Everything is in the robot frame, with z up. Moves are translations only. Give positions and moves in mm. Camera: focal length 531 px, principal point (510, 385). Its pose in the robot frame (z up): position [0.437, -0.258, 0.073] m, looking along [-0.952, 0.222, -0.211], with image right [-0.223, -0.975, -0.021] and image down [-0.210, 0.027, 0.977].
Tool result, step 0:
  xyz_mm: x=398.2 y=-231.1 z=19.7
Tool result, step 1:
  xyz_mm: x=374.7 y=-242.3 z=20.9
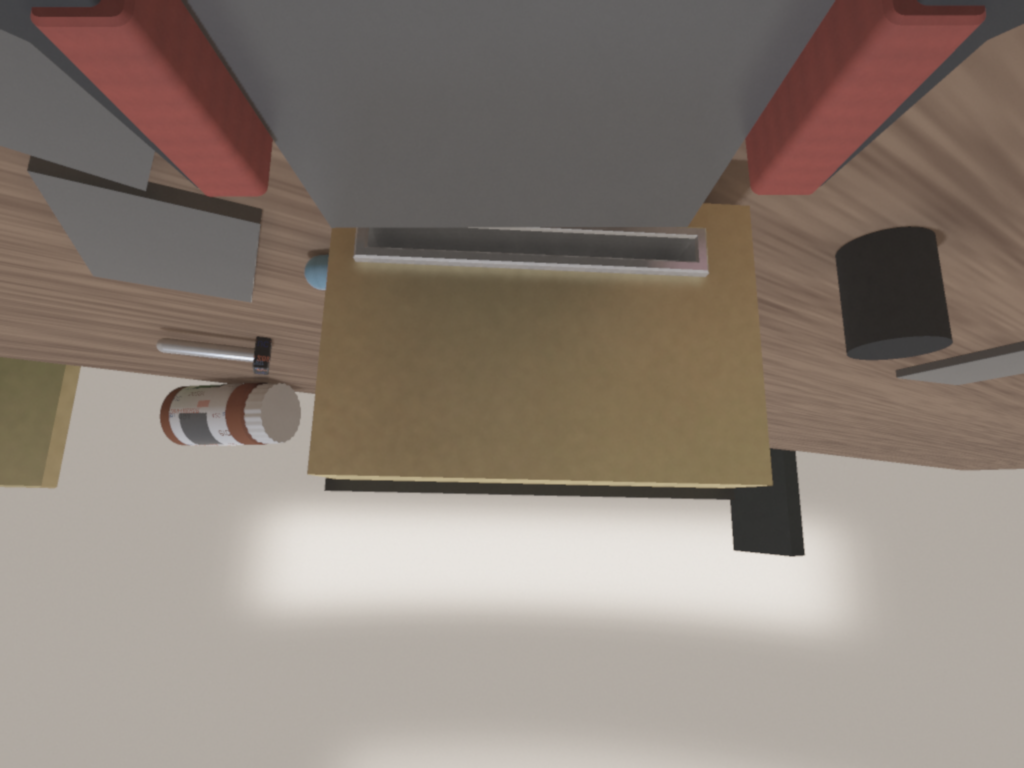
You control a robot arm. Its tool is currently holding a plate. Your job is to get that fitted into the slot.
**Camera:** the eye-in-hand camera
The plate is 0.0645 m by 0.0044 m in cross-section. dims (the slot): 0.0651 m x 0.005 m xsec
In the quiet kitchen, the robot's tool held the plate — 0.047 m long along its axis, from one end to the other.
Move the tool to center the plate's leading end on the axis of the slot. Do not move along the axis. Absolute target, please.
x=373.2 y=-247.5 z=21.3

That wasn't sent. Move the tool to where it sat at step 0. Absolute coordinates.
x=398.2 y=-231.1 z=19.7

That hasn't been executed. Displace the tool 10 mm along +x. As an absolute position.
x=384.7 y=-242.3 z=20.9
